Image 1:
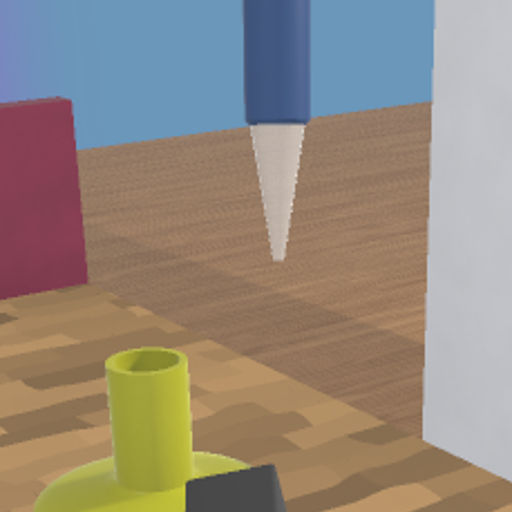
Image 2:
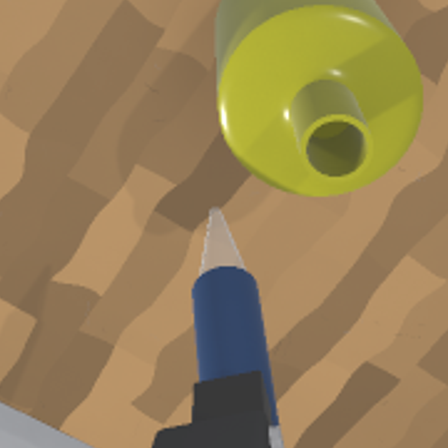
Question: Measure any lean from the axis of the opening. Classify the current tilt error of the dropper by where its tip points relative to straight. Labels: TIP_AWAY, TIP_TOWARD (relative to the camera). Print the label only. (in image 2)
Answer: TIP_TOWARD
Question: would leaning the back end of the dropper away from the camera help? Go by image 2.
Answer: no
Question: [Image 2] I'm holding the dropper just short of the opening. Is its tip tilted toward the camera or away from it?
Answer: Toward the camera.
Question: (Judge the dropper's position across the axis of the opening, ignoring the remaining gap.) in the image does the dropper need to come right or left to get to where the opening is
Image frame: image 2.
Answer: right
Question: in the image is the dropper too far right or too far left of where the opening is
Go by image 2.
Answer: too far left
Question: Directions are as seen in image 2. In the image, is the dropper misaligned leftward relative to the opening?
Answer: Yes
